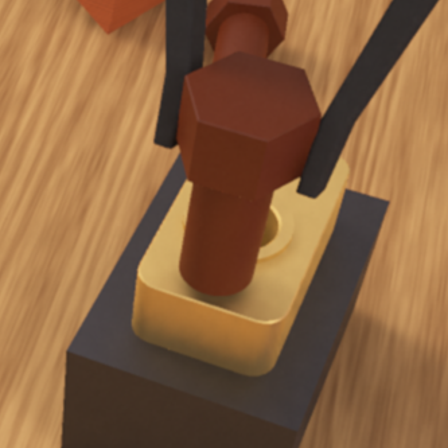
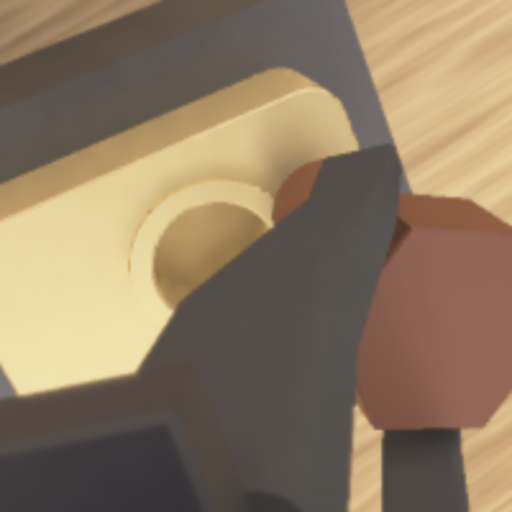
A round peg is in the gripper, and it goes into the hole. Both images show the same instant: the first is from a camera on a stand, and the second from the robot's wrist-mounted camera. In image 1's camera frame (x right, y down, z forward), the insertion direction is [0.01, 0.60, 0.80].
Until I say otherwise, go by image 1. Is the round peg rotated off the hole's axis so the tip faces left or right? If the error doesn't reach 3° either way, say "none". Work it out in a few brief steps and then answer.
Tip at (215, 271)
50 mm back along its center line: (239, 158)
If it were straight, that would be at (237, 158)
The difference has a component of 1.8 px right
At about 3.27 px/mm, that's 1.8 / 3.27 = 0.6 mm
Its back end leans asin(0.6 / 50) = 1° that way, so its tip points left
Final answer: none
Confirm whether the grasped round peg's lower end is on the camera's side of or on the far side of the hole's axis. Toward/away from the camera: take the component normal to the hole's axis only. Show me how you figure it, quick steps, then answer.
Image 1: tip at (215, 271), hole at (238, 220)
Image 2: tip at (324, 210), hole at (217, 263)
Let g be the gap along the axis, d the offset away from image 1's camera, and s the offset to the right in image 1
s ≈ -4.4 mm
In image 1 it looks -18.1 mm out along the axis: 0.73 g + 0.68 d = -18.1
In image 2 it looks 27.2 mm across the axis (right is positive): -1.0 d - 0.1 s = 27.2
Solving: g = 0.1 mm, d = -26.8 mm
Final answer: Camera's side
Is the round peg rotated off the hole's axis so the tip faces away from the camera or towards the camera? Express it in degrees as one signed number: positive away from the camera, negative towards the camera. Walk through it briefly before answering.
Tip at (215, 271)
50 mm back along its center line: (239, 158)
If it were straight, that would be at (237, 158)
The difference has a component of 0.3 px towards the camera
At about 2.14 px/mm, that's 0.3 / 2.14 = 0.1 mm
Its back end leans asin(0.1 / 50) = 0° that way
Final answer: 0
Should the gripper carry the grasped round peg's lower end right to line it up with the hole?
Yes
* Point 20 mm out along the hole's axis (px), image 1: (247, 177)
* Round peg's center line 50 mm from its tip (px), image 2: (398, 283)
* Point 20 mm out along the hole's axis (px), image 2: (236, 294)
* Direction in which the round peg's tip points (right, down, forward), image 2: [-0.36, -0.30, 0.89]
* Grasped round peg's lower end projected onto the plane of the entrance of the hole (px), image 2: (323, 210)
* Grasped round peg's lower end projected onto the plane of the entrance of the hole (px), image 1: (215, 271)
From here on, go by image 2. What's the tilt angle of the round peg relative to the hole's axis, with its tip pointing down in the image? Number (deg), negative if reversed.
1
